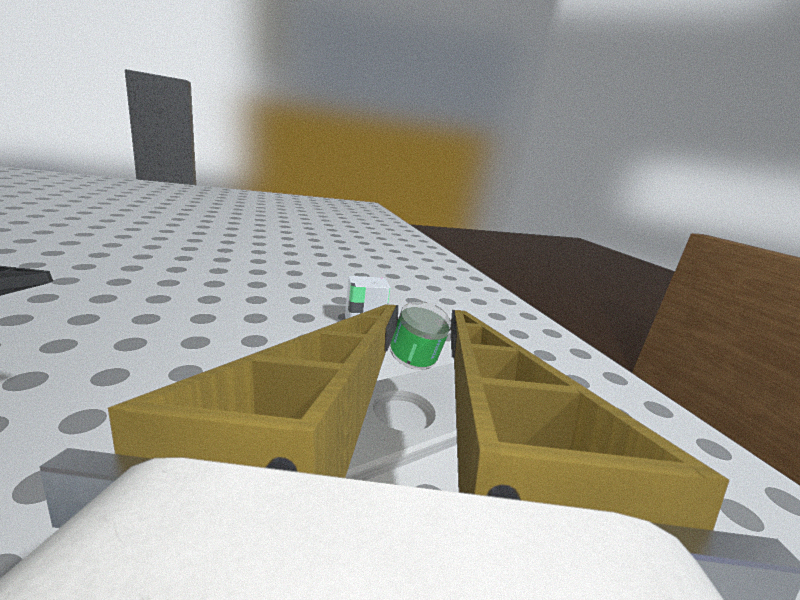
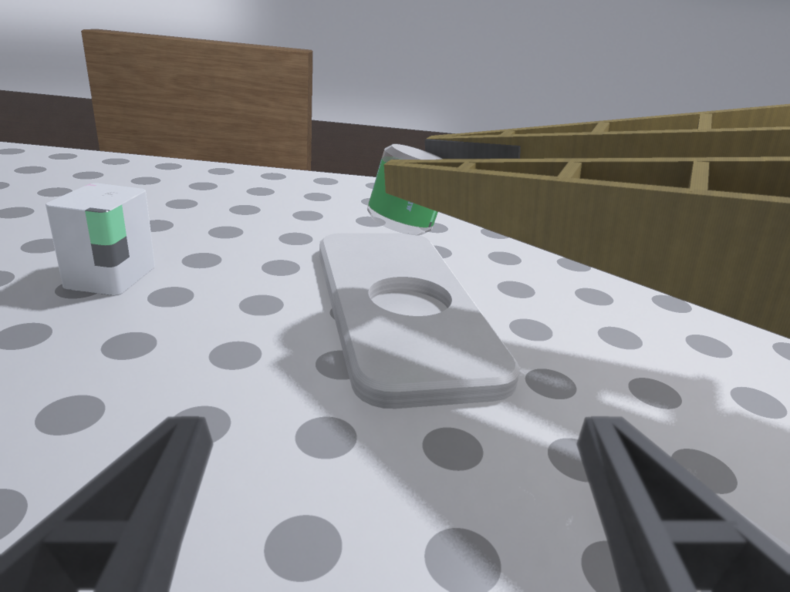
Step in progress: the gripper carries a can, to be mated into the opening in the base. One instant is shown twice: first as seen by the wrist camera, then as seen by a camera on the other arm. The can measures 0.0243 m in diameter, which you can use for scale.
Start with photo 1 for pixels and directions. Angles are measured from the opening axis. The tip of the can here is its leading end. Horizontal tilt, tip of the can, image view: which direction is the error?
Left

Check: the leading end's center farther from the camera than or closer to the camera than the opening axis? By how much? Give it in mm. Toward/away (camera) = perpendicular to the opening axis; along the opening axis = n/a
Farther, 7.5 mm

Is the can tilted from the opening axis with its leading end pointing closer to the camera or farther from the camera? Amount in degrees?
Farther, 10 degrees

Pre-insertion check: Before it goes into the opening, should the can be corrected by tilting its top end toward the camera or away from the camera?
Its top end should be tilted 10° away from the camera.
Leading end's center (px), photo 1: [412, 355]
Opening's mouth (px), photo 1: [404, 409]
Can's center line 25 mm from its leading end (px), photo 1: [427, 314]
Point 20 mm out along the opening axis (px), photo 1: [410, 375]
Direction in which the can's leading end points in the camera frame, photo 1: [-0.26, 0.82, 0.52]
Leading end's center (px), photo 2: [398, 223]
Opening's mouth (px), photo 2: [410, 295]
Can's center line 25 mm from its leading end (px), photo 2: [420, 155]
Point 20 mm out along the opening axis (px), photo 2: [415, 245]
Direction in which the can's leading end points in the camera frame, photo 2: [-0.30, 0.87, 0.39]
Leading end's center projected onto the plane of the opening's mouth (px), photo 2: [391, 290]
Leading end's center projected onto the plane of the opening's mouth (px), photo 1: [404, 400]

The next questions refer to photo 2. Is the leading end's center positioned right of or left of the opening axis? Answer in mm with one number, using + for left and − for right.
7.2

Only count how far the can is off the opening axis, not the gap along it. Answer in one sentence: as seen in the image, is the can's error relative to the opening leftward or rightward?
Its error is leftward.
